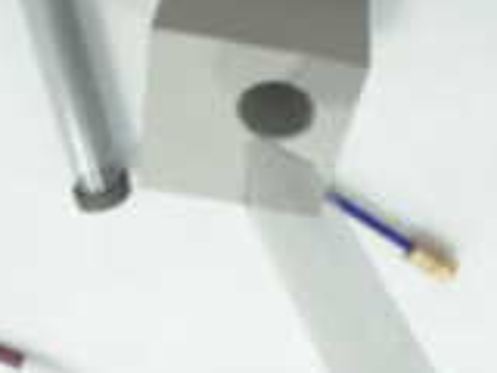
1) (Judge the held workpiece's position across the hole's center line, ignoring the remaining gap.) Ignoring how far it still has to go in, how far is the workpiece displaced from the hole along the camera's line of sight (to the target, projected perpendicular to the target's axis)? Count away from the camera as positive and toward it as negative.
-4.1 mm
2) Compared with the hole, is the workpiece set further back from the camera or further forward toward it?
Further forward
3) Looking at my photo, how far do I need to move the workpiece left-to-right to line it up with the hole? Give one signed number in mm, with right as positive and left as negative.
+3.4 mm
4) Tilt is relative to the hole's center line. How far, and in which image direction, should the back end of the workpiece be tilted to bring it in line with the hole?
26° to the left
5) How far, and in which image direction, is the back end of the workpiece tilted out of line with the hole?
26° to the right
